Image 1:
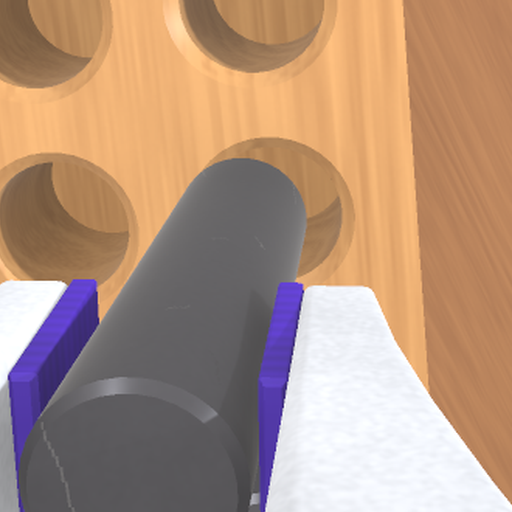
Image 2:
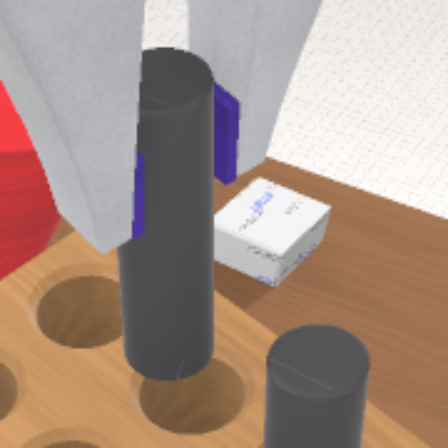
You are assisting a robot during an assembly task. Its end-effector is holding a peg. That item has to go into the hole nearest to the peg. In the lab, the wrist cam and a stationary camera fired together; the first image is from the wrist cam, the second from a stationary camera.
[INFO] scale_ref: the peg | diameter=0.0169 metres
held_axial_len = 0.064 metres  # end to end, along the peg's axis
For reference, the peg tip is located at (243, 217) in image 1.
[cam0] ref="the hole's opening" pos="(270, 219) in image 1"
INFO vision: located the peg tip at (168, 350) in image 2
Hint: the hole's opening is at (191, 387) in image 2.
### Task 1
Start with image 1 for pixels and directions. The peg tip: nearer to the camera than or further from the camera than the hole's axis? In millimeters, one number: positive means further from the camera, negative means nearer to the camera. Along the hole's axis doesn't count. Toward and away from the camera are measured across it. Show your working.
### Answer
Image 1: tip at (243, 217), hole at (270, 219)
Image 2: tip at (168, 350), hole at (191, 387)
Let g be the gap along the axis, d the offset away from image 1's camera, and s the offset to the right in image 1
s ≈ -3.6 mm
In image 1 it looks 0.9 mm out along the axis: 0.32 g + 0.95 d + 0.04 s = 0.9
In image 2 it looks 7.2 mm out along the axis: 0.65 g - 0.72 d + 0.23 s = 7.2
Solving: g = 9.9 mm, d = -2.2 mm
Final answer: -2.2

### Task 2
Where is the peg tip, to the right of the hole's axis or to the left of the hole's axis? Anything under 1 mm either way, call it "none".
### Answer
left
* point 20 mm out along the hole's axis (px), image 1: (254, 269)
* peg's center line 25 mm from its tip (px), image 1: (214, 288)
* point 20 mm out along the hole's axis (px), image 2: (190, 316)
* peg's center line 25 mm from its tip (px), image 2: (165, 254)
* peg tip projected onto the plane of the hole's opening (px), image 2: (170, 384)
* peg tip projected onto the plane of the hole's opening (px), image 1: (252, 196)
